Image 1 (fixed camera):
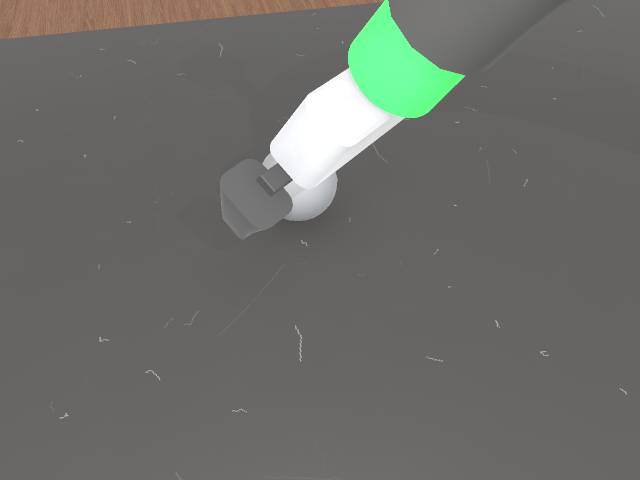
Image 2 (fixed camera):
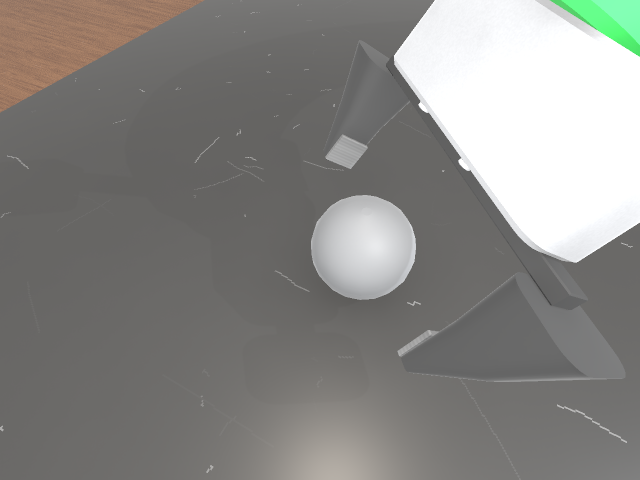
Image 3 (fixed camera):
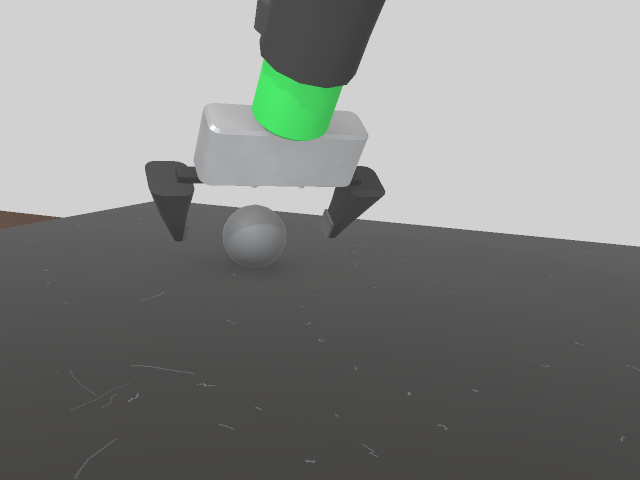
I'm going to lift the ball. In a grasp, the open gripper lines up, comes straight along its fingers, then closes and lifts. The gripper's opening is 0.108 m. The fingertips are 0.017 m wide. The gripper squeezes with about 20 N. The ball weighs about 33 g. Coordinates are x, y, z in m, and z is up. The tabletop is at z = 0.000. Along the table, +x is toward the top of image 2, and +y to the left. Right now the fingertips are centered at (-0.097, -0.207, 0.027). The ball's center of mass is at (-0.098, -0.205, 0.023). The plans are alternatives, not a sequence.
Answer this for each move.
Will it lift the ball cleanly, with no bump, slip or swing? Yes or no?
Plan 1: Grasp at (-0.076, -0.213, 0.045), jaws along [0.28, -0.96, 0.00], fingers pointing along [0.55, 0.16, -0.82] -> No
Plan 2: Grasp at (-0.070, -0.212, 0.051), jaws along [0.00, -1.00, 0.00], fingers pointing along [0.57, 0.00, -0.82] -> No
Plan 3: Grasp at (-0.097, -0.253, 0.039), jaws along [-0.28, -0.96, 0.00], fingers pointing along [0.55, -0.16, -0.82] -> No
